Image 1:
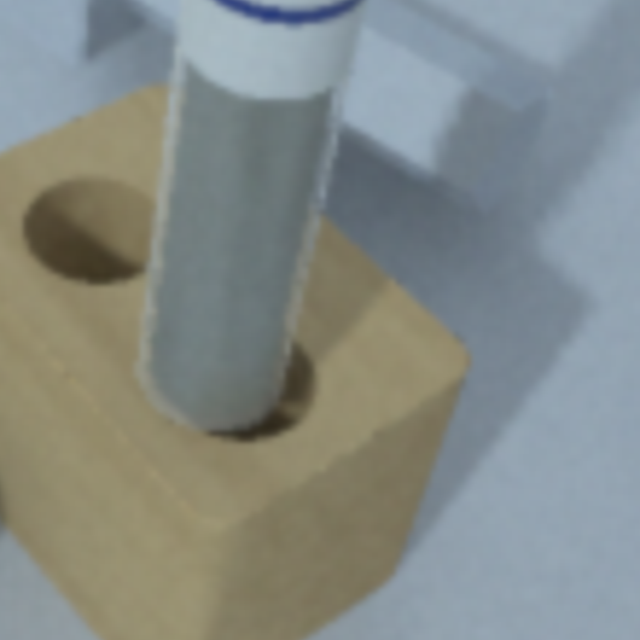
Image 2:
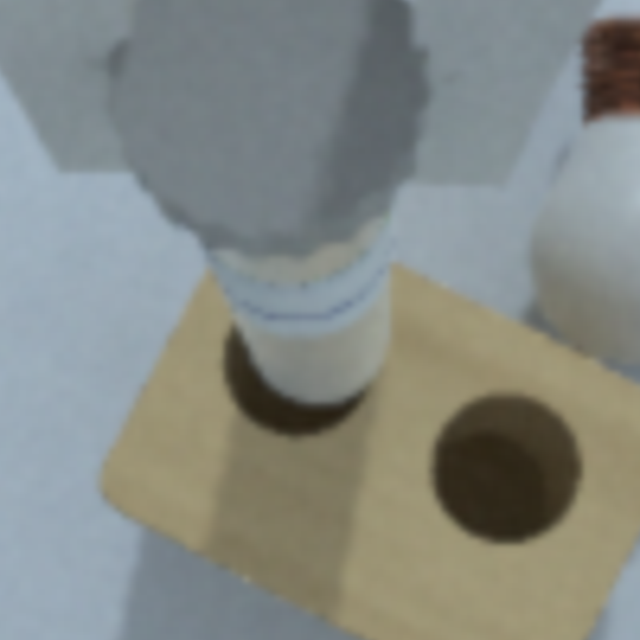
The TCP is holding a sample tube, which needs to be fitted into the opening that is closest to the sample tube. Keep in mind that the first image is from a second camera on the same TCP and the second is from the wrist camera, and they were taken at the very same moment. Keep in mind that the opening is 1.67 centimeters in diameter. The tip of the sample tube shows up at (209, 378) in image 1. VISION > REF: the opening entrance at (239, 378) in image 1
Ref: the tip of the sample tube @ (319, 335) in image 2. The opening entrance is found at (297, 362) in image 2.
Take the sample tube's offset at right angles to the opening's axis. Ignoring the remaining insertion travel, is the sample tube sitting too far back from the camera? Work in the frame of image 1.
No.

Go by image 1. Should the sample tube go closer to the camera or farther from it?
Farther

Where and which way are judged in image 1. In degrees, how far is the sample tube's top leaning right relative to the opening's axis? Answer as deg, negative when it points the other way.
0.0
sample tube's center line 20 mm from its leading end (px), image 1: (230, 253)
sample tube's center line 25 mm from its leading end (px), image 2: (311, 294)
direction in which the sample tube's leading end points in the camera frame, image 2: [0.07, 0.13, 0.99]
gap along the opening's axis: 1.5 mm
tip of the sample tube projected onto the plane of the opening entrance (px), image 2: (320, 337)
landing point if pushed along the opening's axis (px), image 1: (208, 387)
